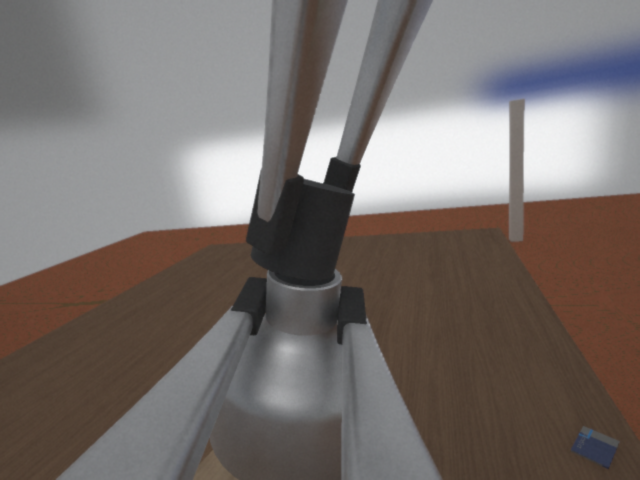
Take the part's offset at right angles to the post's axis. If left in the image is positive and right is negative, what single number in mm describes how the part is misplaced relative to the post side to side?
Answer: +4.9 mm
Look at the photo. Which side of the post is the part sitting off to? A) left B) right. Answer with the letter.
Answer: A
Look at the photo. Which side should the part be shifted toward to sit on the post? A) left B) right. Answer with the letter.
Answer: B
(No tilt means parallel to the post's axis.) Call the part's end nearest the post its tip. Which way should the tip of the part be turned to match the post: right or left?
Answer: Right
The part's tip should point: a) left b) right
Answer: b
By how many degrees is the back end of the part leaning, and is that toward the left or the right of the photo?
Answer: 10°, toward the right.
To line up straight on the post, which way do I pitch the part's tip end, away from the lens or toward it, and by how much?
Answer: Away from the lens, 4°
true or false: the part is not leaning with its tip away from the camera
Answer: true
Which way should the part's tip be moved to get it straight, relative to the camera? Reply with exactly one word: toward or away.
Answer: away
